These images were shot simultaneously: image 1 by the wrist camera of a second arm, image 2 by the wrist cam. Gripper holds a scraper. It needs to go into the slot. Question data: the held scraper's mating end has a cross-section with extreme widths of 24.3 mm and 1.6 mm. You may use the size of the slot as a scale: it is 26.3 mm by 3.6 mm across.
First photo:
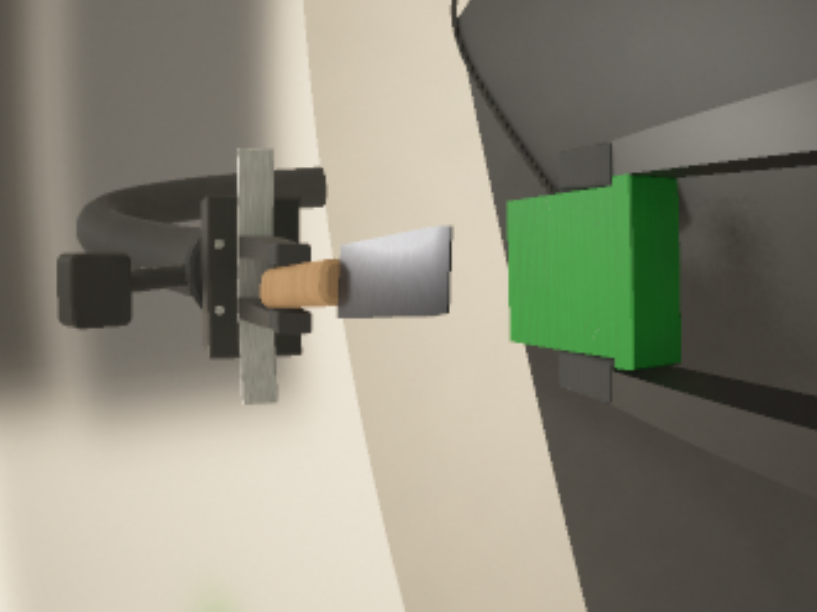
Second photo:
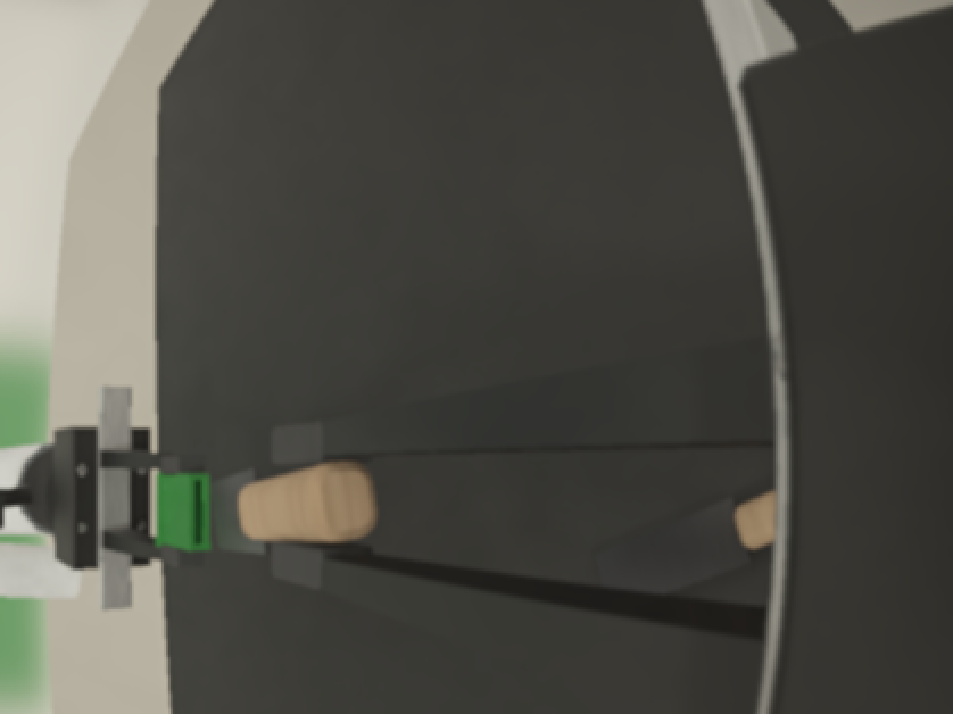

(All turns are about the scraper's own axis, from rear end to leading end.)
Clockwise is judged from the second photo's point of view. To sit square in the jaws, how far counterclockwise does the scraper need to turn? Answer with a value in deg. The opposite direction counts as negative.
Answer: -6.8
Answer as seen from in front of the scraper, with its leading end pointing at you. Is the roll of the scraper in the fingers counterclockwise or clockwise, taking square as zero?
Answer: clockwise
